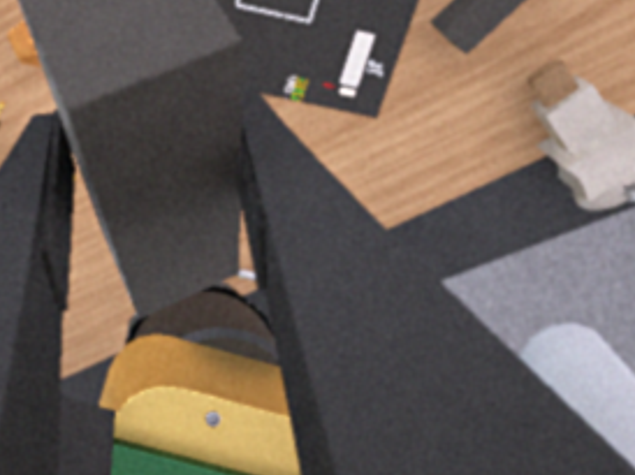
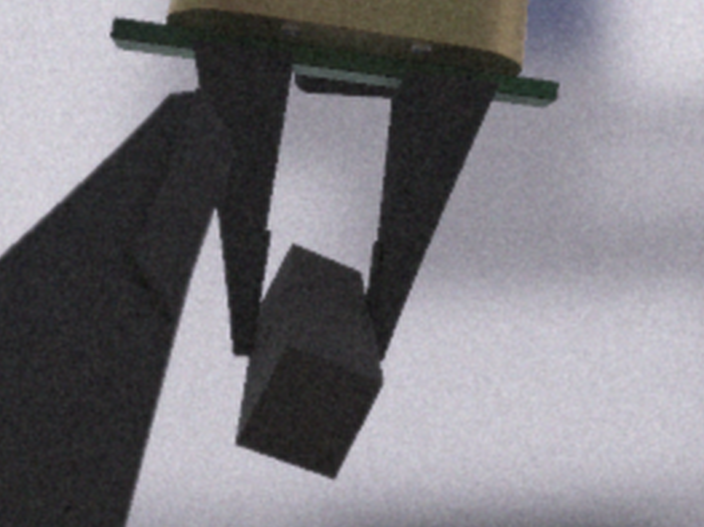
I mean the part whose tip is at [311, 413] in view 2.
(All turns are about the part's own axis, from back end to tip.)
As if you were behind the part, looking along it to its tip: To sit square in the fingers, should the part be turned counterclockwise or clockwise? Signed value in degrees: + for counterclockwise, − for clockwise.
-18.5
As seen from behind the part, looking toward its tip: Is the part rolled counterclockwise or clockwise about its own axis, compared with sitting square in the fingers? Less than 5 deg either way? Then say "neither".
Counterclockwise
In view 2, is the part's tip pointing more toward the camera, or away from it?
Toward
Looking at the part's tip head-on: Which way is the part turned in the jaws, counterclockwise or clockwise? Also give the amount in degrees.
Clockwise, 18.5 deg
